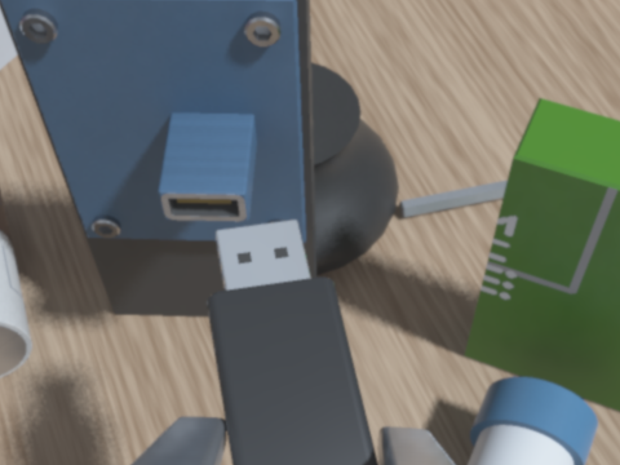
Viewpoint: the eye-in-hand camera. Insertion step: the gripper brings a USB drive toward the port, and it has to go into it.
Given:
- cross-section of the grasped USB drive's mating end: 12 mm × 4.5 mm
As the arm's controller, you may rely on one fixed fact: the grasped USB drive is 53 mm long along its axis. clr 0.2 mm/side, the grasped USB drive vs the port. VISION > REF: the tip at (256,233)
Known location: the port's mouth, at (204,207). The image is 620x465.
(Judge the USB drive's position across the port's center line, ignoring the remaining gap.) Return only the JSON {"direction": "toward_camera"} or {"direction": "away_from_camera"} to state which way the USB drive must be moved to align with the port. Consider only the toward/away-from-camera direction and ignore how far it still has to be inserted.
{"direction": "away_from_camera"}

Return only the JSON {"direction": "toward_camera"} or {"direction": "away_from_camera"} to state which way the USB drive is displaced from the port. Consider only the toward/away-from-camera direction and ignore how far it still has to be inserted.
{"direction": "toward_camera"}

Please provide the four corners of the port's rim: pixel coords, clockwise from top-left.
(167,197), (237,199), (240,216), (171,215)

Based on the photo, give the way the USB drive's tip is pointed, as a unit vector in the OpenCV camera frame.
[-0.18, -0.86, 0.47]

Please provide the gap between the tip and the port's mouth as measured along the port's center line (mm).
20

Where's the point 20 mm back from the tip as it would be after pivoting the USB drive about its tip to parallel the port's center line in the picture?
(246,349)

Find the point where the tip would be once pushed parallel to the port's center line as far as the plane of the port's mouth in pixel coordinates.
(266,130)
